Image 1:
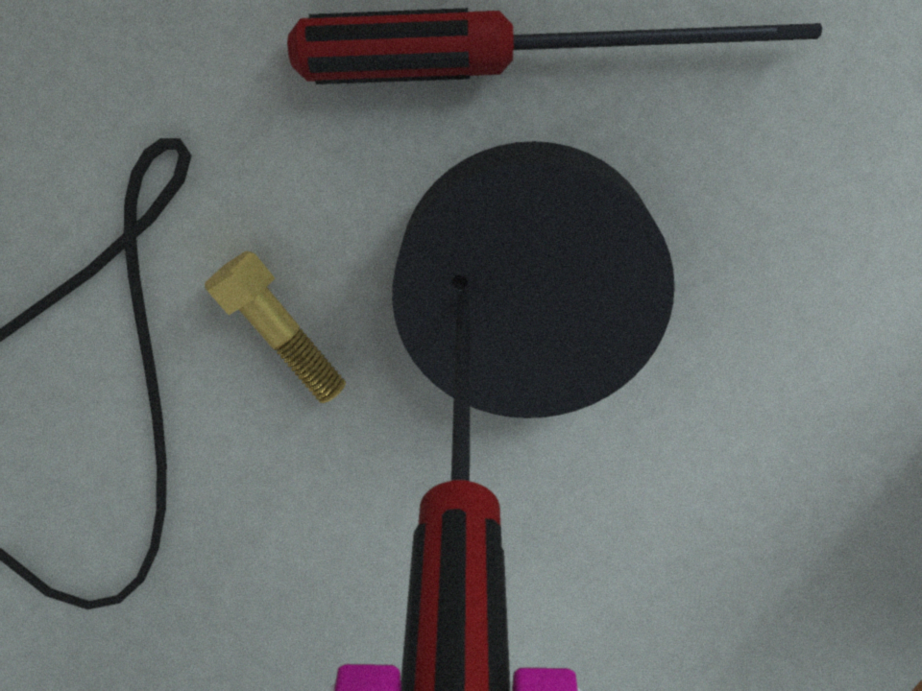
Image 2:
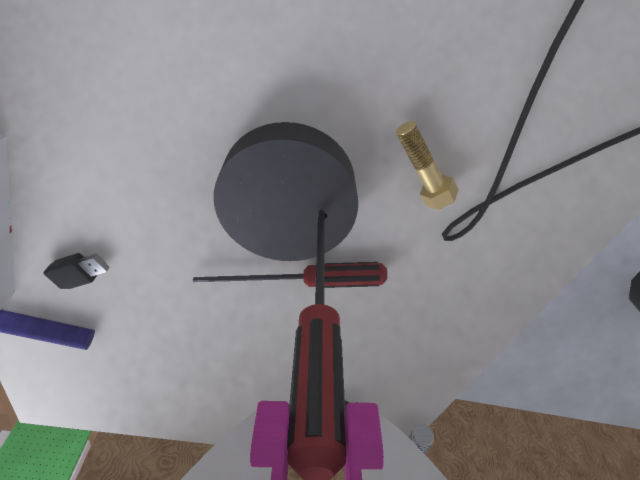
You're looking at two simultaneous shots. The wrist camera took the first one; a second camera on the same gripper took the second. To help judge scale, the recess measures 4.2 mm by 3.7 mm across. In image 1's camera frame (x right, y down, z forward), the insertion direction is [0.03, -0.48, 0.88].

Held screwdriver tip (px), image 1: (463, 296)
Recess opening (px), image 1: (459, 282)
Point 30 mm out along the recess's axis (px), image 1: (455, 340)
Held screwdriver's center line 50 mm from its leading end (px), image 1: (461, 426)
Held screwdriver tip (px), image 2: (321, 212)
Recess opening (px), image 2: (323, 216)
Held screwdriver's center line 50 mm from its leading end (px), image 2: (320, 277)
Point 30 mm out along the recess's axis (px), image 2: (324, 255)
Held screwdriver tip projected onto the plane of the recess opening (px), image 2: (321, 210)
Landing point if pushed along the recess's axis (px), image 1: (463, 294)
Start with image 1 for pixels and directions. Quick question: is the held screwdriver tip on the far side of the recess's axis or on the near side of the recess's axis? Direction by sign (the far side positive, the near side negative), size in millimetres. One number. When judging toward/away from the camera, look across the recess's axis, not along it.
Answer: 3.1
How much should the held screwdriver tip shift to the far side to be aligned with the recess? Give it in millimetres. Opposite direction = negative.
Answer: -3.1
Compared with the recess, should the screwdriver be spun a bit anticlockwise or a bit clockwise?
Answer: anticlockwise
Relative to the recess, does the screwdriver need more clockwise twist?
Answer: No.
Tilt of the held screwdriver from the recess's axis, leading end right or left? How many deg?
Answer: Left, 1°
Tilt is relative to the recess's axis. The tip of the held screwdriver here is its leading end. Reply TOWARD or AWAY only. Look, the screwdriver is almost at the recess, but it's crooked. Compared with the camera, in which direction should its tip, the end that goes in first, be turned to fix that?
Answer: AWAY
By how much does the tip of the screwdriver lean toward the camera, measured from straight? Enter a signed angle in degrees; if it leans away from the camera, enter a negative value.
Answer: 5°
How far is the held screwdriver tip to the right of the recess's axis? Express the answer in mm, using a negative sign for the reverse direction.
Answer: 1.3
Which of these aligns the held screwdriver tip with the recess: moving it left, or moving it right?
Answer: Left
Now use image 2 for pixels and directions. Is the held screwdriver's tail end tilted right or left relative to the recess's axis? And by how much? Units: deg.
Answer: Left, 1°
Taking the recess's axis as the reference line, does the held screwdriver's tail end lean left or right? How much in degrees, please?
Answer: Left, 1°
